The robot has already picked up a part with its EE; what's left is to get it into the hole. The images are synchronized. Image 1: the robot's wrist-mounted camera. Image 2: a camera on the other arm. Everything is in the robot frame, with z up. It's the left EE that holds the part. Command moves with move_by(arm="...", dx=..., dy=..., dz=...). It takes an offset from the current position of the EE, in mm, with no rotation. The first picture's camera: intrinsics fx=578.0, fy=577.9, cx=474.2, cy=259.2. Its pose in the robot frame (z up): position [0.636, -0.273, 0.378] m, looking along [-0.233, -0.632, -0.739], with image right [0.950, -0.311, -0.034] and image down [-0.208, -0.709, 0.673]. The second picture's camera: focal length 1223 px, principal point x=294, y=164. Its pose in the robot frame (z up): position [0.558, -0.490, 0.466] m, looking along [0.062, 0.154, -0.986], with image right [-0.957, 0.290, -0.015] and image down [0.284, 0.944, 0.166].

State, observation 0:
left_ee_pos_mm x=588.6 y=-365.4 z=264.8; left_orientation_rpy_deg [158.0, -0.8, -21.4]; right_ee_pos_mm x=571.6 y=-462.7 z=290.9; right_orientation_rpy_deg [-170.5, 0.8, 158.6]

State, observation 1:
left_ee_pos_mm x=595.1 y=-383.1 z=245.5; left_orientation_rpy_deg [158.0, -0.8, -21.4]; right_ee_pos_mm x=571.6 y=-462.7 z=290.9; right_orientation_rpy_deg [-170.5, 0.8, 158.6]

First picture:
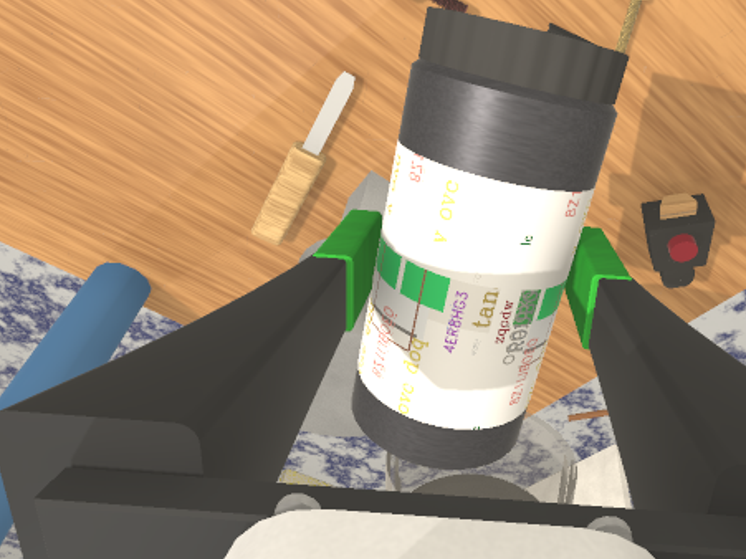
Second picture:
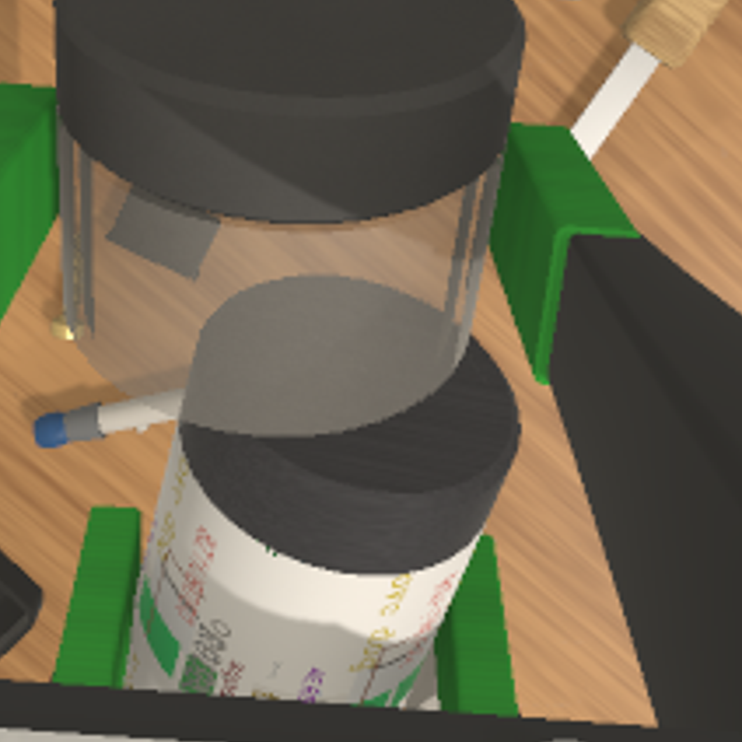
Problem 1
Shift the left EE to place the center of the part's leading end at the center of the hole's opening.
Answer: move_by(arm="left", dx=9.9, dy=-19.0, dz=6.1)
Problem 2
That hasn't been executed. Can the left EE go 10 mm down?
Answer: move_by(arm="left", dx=0.0, dy=0.0, dz=-10.0)
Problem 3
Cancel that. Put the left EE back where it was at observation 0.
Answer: move_by(arm="left", dx=-6.5, dy=17.7, dz=19.3)
